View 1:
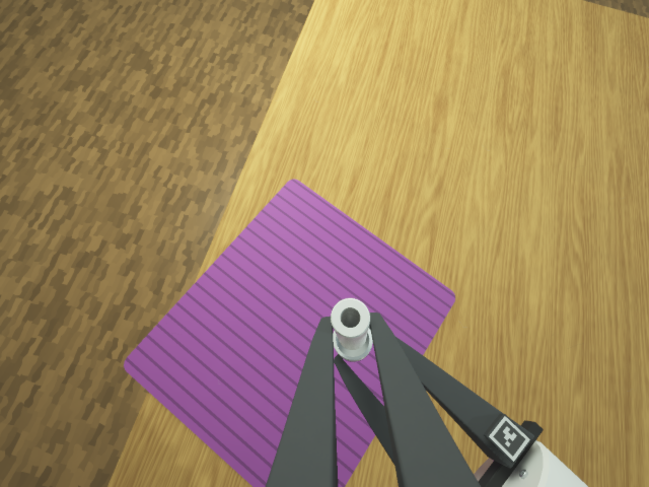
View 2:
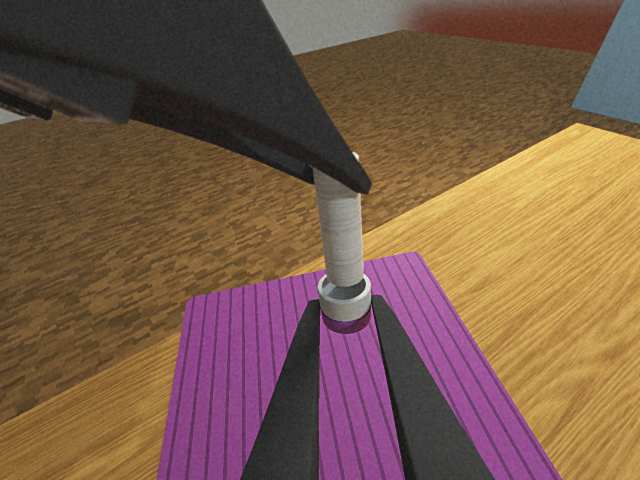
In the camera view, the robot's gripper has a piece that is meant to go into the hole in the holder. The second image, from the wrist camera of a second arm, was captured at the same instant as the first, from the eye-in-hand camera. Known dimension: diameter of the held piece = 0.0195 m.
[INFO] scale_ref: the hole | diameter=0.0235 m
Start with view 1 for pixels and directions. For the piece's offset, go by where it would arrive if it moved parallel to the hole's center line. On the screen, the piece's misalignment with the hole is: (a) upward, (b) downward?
(a) upward
